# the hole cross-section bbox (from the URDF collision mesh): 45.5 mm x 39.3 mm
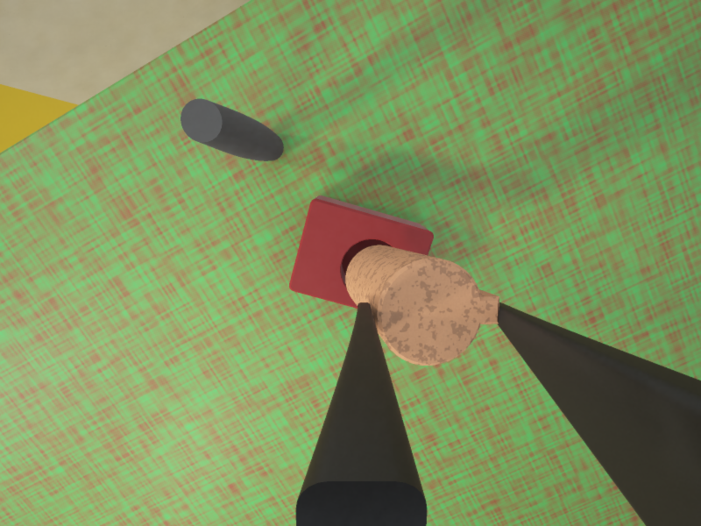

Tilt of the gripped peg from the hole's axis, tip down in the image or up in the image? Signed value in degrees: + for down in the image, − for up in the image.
+7

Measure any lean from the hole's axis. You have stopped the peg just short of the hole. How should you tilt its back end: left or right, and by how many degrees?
Left, 7°

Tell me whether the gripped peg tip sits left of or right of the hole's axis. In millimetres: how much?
3 mm right

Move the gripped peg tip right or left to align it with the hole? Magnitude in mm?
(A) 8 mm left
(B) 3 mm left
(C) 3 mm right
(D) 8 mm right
B

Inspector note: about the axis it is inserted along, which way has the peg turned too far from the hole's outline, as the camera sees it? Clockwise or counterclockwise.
counterclockwise

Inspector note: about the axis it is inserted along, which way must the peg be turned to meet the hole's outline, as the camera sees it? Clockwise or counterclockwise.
clockwise

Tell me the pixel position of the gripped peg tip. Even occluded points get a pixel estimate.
(378, 278)

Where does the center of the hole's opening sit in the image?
(371, 269)

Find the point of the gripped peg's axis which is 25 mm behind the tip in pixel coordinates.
(388, 285)

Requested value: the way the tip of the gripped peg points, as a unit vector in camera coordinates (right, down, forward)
[-0.13, -0.11, 0.99]

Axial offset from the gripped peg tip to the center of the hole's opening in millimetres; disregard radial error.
Unclear when looking along the axis: about 14 to 41 mm. A side view would help.

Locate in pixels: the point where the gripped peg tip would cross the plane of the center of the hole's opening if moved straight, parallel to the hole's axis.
(375, 268)
